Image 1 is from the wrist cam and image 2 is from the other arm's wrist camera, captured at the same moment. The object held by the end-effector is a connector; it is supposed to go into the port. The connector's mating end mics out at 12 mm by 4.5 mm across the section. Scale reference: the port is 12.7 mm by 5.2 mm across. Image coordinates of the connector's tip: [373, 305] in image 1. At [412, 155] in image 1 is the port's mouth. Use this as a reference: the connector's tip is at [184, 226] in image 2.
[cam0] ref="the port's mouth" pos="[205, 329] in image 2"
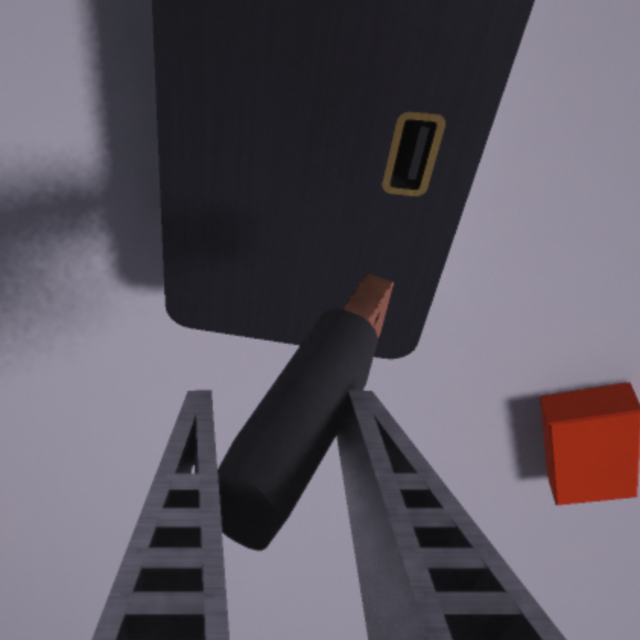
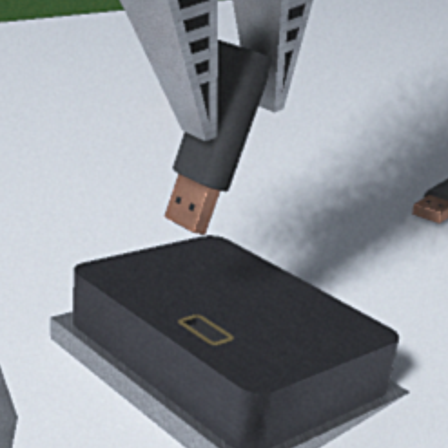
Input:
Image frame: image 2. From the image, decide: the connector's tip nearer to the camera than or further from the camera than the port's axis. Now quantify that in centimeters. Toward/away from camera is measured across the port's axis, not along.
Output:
further, 1.28 cm
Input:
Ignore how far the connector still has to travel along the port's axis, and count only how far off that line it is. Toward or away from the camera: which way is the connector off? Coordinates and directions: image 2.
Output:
Away from the camera
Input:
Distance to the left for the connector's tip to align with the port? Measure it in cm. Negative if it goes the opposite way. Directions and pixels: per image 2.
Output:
-0.78
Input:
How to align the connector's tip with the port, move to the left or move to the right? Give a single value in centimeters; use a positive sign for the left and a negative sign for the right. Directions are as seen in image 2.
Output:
-0.78
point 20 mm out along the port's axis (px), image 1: [411, 224]
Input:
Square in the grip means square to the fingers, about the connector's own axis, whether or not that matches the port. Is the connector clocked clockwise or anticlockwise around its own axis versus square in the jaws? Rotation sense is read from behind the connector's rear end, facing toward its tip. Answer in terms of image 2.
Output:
anticlockwise
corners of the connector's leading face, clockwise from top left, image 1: [366, 271], [394, 281], [379, 336], [354, 326]
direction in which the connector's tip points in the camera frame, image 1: [0.54, -0.63, 0.56]
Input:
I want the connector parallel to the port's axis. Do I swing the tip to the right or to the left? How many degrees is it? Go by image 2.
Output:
right, 13°
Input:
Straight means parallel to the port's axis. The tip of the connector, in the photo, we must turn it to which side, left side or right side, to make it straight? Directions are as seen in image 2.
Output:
right
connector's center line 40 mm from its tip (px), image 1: [259, 483]
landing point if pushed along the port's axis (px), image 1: [379, 227]
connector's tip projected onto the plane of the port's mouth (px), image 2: [177, 303]
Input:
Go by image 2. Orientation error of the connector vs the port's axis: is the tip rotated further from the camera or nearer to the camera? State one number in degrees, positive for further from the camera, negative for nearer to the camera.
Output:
-13
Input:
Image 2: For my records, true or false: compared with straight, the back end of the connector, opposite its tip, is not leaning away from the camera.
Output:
False
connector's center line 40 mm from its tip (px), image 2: [237, 70]
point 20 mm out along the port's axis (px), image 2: [213, 257]
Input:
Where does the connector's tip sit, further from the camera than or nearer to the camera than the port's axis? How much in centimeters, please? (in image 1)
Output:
further, 1.41 cm
